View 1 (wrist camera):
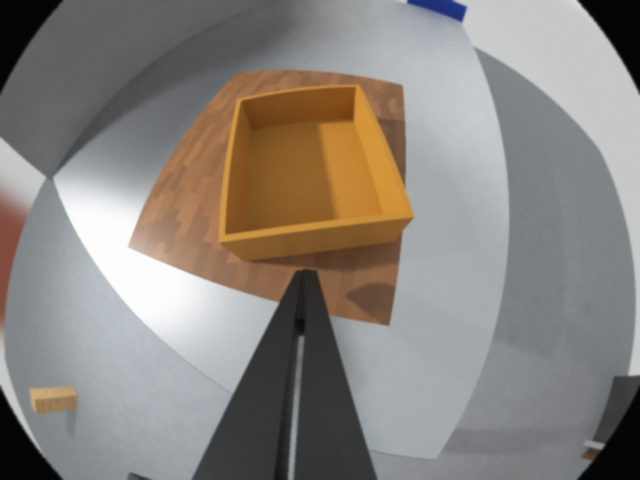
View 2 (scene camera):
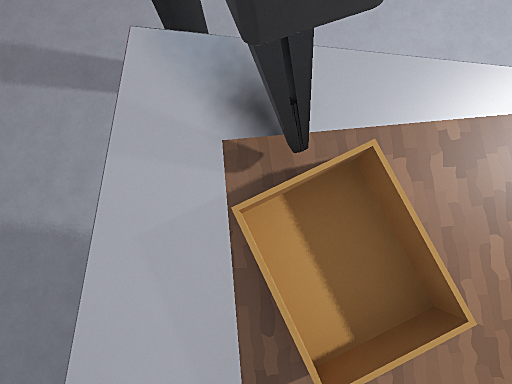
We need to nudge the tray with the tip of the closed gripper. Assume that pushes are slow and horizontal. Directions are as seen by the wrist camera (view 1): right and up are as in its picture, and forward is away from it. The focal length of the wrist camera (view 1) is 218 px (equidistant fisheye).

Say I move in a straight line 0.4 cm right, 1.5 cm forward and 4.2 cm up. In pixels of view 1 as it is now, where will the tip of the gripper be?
[313, 210]

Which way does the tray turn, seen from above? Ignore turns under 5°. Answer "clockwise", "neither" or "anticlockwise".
neither
